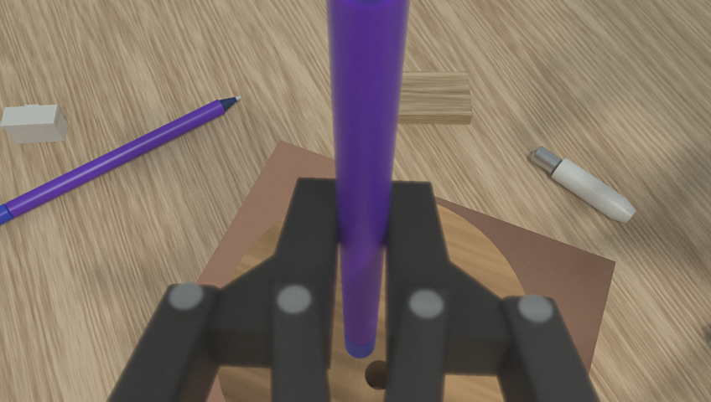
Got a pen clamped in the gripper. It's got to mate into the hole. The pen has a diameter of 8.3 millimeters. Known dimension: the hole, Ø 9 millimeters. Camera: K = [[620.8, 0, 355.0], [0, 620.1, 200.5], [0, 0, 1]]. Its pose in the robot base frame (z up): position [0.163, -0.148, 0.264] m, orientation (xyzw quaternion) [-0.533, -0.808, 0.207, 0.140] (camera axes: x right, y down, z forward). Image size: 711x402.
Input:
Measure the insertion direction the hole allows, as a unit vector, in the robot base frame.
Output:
[0.00, 0.00, -1.00]
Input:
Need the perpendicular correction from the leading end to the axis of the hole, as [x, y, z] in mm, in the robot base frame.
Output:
[0.0, 6.7, 0.0]
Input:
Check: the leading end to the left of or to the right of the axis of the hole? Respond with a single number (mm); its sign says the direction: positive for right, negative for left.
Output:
-6
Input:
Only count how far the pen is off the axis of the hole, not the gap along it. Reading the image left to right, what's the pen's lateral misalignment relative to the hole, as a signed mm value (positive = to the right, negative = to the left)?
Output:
-6 mm
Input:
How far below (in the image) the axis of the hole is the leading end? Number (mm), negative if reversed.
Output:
-3
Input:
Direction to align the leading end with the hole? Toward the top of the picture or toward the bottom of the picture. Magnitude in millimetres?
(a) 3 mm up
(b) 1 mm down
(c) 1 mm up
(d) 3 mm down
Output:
d
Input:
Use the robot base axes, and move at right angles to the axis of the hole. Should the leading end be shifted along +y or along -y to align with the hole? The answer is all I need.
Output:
+y
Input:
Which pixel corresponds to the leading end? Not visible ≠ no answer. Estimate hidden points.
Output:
[359, 344]
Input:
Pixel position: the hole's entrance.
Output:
[379, 374]
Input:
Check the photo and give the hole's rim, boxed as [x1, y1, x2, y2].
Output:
[364, 360, 394, 390]
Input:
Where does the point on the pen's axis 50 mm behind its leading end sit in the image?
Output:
[361, 274]
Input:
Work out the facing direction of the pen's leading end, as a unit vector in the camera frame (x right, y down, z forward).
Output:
[0.00, 0.48, 0.87]
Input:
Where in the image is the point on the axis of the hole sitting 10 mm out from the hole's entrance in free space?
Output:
[380, 366]
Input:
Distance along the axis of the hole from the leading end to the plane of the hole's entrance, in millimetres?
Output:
Can't tell exactly from nearly end-on: about 6 to 26 mm. A side view would help.
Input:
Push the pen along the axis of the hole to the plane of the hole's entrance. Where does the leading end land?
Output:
[359, 366]
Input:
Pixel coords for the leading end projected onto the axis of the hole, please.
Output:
[382, 354]
